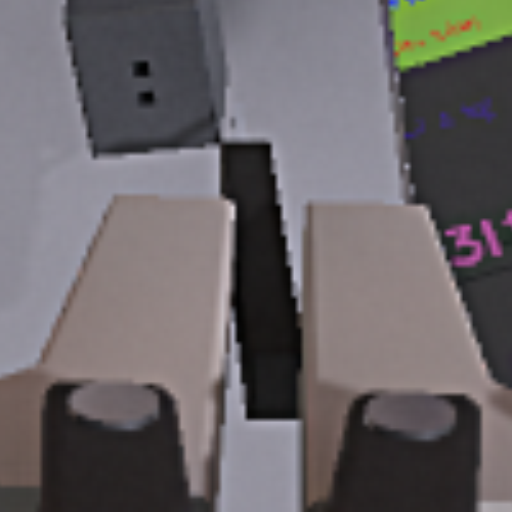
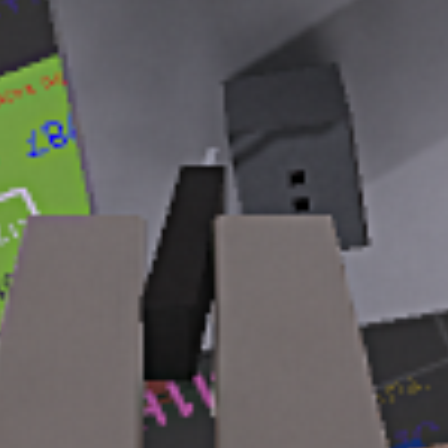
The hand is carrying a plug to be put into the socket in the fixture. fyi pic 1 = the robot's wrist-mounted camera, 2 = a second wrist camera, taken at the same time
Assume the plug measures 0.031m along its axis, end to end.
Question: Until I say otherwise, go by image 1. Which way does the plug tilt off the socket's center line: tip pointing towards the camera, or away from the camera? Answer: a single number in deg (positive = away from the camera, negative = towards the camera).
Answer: -1.0
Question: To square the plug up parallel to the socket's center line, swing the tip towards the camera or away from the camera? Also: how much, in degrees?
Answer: away, 1.0°
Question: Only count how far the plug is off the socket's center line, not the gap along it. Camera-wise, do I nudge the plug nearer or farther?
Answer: nearer
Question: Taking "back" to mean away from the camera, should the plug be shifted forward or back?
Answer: forward
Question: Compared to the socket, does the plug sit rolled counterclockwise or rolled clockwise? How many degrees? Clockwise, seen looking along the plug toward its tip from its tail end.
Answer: Hard to tell from this view: probably between 24.0° clockwise and 6.0° counterclockwise. A closer look or another angle would help.
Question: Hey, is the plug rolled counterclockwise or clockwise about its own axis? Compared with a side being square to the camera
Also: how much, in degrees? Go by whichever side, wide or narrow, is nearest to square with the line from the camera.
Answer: Hard to tell from this view: somewhere between 37.0° clockwise and 4.0° clockwise. I'd look again from closer, or from another side.
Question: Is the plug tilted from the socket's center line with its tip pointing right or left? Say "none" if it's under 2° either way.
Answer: left
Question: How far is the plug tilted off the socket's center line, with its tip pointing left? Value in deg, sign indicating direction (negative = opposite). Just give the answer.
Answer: 6.9
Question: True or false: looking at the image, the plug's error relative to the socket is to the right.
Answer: True
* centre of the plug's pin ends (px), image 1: (236, 119)
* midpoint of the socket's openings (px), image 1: (142, 84)
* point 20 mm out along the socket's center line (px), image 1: (119, 235)
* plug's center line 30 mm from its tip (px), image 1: (273, 375)
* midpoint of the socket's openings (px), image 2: (299, 192)
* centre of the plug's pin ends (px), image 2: (212, 165)
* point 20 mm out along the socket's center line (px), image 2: (318, 307)
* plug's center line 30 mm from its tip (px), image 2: (169, 336)
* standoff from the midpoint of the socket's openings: 0.2 mm
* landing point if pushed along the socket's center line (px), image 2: (212, 164)
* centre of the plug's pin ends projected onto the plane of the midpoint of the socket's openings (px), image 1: (236, 118)
